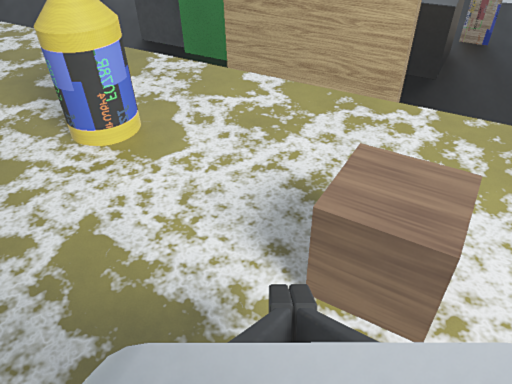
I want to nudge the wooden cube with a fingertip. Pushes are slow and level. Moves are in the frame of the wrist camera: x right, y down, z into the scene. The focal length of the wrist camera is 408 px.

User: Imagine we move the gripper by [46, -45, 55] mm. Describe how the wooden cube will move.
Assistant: It slides, and turns clockwise by about 40° (seen from above).

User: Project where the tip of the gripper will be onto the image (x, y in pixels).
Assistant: [367, 201]

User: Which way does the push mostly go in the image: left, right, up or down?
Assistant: up

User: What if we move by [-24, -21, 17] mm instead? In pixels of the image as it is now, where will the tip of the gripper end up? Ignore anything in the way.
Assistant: [229, 258]

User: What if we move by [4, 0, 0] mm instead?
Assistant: [298, 317]
